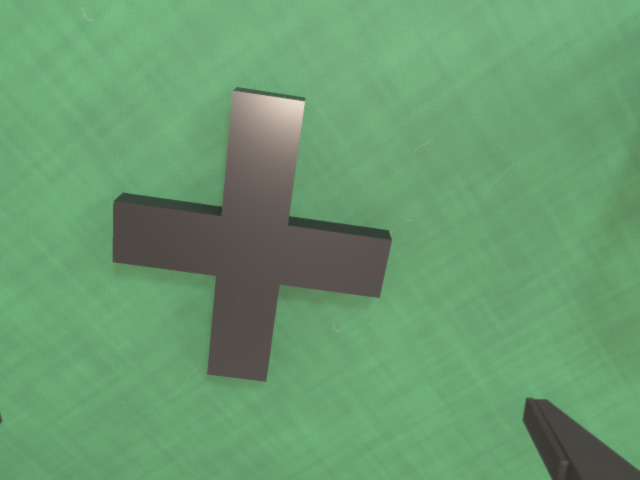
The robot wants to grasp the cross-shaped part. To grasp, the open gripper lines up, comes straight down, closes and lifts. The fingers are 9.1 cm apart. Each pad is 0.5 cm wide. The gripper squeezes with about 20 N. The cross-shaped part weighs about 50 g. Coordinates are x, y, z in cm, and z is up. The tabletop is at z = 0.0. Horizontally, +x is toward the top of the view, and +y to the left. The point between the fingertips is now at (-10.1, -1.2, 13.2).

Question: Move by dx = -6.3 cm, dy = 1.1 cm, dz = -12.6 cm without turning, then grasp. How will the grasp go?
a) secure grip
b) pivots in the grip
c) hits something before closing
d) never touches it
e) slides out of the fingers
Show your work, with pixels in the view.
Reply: Open fingertips: (162, 337) and (376, 337)
Their height above the table: 0.5 cm
Way in: clear.
The fingers overlap it by 0.6 cm from their tips.
Width at the pads: 2.5 cm
Once gripped, the pads press on it head-on.
Weight: about 50 g
Center of mass: (252, 245), 4.3 cm horizontally from the middle of where it's gripped
The pads can hold that.
Answer: a

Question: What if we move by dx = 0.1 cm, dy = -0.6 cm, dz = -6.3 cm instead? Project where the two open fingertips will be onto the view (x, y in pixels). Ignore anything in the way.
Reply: (141, 259) and (469, 259)

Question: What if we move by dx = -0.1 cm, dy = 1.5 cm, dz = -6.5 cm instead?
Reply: (69, 261) and (391, 261)
